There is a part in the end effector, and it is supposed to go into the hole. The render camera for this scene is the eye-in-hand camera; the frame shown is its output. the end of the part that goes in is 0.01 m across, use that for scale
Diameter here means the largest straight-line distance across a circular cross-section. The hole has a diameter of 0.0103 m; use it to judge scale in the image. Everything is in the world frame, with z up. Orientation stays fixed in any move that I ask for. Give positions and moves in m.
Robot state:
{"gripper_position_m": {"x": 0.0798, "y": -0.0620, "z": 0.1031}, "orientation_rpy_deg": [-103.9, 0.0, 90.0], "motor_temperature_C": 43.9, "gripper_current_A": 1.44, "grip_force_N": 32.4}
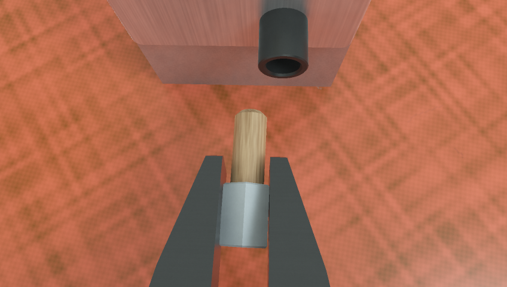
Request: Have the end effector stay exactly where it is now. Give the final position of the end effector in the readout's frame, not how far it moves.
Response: {"x": 0.0798, "y": -0.0620, "z": 0.1031}

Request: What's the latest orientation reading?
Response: [-103.9, 0.0, 90.0]
